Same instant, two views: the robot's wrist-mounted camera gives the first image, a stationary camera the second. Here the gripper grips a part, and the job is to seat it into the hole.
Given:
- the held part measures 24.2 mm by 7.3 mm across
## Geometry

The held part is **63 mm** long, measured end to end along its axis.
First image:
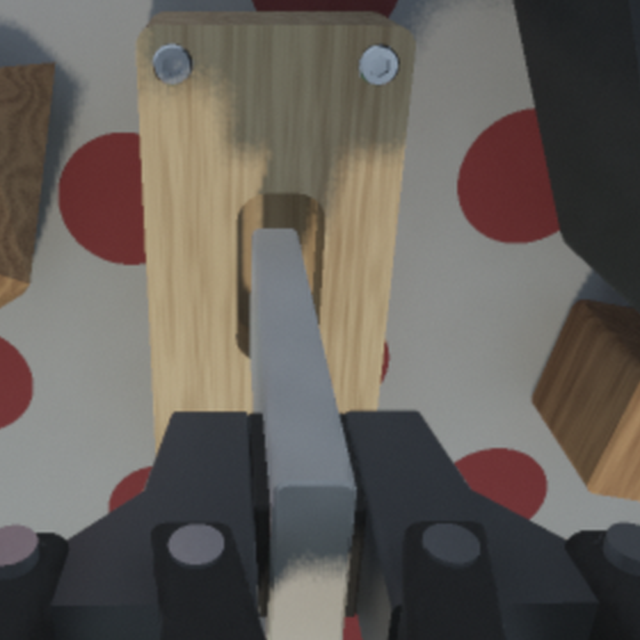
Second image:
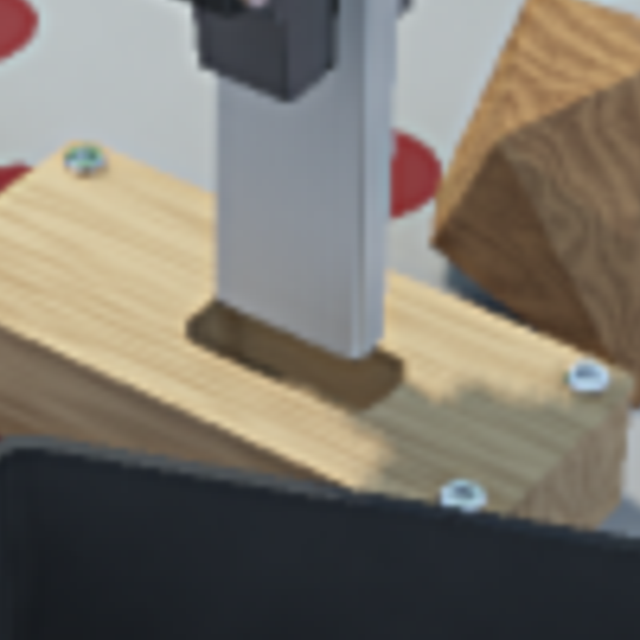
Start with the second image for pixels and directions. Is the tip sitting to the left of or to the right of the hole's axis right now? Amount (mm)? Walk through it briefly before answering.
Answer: Tip at [298, 317], hole at [295, 350]
Gap along the axis ≈ 4.4 mm
Pushed straight in, it lands at [297, 343]
Its miss has a component of 2.2 px right
Scale that way ≈ 7.34 px/mm
Offset = 2.2 / 7.34 = 0.3 mm
Final answer: 0.3 mm right

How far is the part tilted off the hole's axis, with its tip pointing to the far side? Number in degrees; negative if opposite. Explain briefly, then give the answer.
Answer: If it were straight, the part would be seen about 52° from end-on
It's seen about 53° from end-on
Its rear end leans 53 - 52 = 1° to the far side, so its tip points to the near side
Final answer: -1

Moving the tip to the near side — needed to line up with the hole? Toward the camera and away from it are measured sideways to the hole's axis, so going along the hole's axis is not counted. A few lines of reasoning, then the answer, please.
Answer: The second image: tip at [298, 317], hole at [295, 350]
The first image: tip at [272, 296], hole at [279, 282]
Let g be the gap along the axis, d the offset away from the second image's camera, and s the offset to the right in the second image
s ≈ 0.3 mm
In the second image it looks 4.3 mm out along the axis: 0.79 g + 0.62 d = 4.3
In the first image it looks -1.4 mm across the axis (right is positive): -0.91 d - 0.41 s = -1.4
Solving: g = 4.3 mm, d = 1.4 mm
Final answer: Yes
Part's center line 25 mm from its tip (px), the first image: [282, 374]
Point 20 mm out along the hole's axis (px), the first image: [288, 338]
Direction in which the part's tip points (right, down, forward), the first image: [0.00, -0.45, 0.89]
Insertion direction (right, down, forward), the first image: [-0.01, -0.45, 0.89]
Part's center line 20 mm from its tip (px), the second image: [301, 196]
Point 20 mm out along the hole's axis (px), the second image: [298, 230]
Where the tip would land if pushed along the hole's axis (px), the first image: [271, 285]
